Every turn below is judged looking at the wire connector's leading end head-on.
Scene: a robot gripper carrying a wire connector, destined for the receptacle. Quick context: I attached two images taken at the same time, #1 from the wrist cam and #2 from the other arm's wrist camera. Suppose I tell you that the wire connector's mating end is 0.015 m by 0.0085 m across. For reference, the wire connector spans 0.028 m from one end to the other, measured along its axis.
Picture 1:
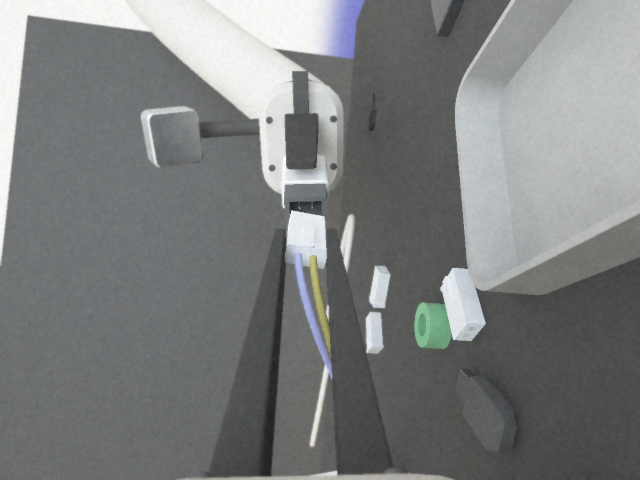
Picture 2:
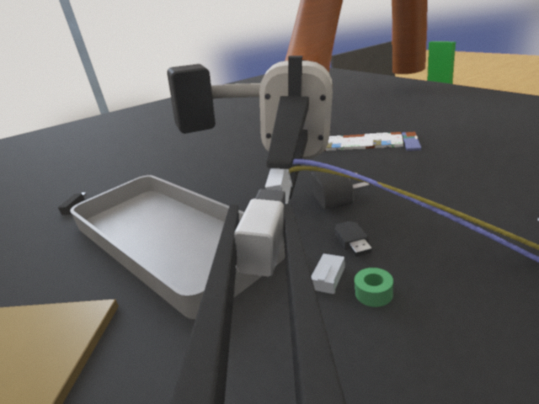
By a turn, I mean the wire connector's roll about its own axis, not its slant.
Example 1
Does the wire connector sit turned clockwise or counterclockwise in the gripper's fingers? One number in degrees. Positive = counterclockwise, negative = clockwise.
13
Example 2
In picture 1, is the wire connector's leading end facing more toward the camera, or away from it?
away
